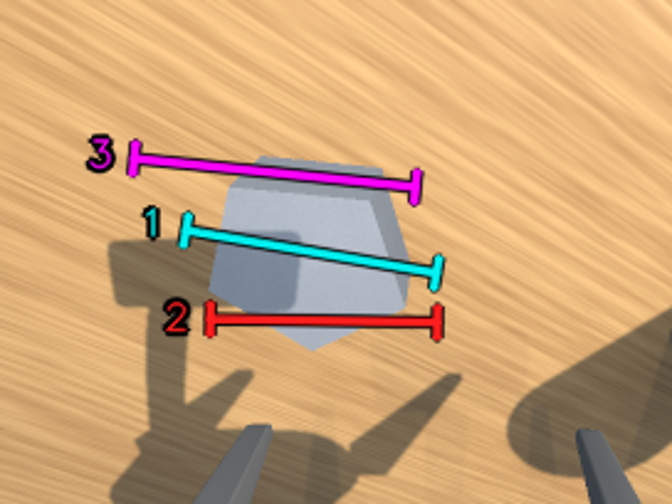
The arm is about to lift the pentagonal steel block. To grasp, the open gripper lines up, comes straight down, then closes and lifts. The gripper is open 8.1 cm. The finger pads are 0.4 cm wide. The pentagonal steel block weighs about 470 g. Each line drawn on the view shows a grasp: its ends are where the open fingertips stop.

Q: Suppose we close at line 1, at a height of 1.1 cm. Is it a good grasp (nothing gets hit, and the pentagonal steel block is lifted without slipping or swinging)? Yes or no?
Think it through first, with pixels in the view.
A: Open fingertips: [186, 230] and [436, 273]
Way in: clear.
The fingers overlap it by 1.3 cm from their tips.
Width at the pads: 5.7 cm
Once gripped, the pads press on it about 20° from head-on.
Weight: about 470 g
Center of mass: [316, 251], 0.2 cm horizontally from the middle of where it's gripped
The pads can hold that.
Answer: Yes
